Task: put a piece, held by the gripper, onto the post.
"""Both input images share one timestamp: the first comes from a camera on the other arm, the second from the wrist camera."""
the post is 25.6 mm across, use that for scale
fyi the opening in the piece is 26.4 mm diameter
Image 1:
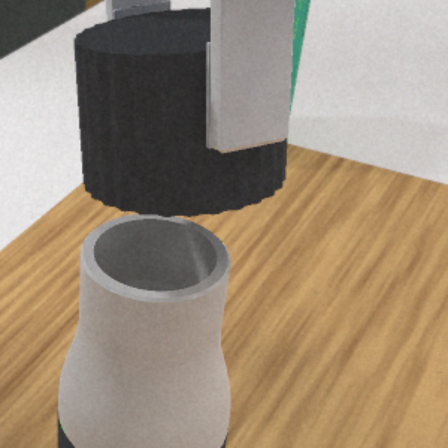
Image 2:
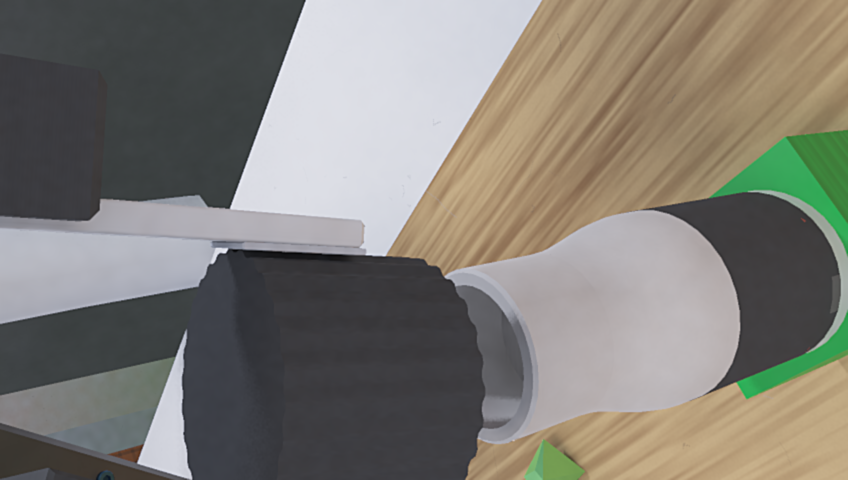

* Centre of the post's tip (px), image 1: (154, 252)
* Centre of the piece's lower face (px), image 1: (181, 176)
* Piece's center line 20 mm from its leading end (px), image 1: (179, 56)
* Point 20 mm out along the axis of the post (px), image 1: (162, 152)
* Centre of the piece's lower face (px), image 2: (407, 380)
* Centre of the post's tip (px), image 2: (473, 356)
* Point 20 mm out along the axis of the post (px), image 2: (354, 390)
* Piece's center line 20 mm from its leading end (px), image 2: (261, 389)
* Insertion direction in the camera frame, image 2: [0.82, -0.13, 0.56]
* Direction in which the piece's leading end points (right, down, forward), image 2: [0.83, 0.06, 0.56]
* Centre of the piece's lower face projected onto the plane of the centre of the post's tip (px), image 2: (491, 356)
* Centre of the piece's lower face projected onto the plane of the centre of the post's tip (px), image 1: (174, 246)

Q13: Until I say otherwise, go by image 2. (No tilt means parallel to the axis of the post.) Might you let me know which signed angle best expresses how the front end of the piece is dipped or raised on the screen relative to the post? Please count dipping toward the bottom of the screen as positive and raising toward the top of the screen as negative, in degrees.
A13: +11°

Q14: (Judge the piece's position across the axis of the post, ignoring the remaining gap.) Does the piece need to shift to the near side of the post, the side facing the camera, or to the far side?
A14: far

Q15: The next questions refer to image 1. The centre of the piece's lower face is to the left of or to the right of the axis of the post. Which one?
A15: Right
